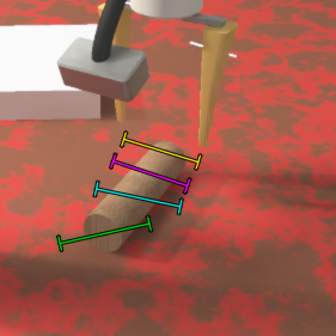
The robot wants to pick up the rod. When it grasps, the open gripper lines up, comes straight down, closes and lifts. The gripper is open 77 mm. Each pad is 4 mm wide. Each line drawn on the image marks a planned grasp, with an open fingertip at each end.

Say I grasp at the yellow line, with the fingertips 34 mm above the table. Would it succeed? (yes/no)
no
